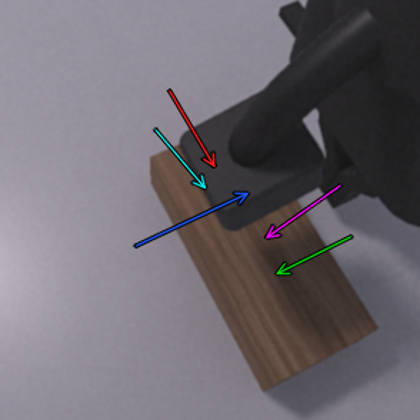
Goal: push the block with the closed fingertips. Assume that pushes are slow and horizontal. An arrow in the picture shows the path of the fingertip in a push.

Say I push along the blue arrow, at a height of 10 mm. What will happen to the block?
It slides, and turns clockwise by about 35° (seen from above).
